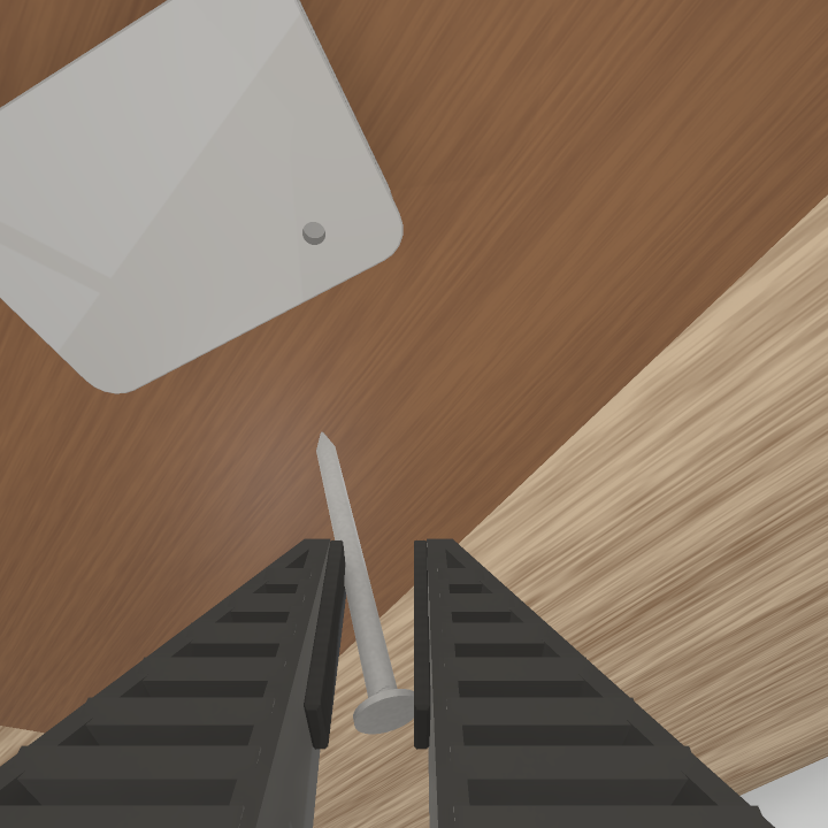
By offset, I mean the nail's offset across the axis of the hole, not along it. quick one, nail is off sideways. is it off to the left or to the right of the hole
to the right
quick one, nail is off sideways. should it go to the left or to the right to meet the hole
to the left
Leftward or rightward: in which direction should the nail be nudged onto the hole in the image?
Leftward
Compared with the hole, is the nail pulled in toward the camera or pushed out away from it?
Pushed out
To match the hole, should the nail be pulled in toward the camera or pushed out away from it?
Pulled in
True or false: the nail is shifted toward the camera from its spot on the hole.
False
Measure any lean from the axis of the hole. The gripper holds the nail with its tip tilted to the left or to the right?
The tip is tilted to the left.
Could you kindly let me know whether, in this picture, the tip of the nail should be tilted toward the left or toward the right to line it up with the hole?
The tip should be tilted toward the right.
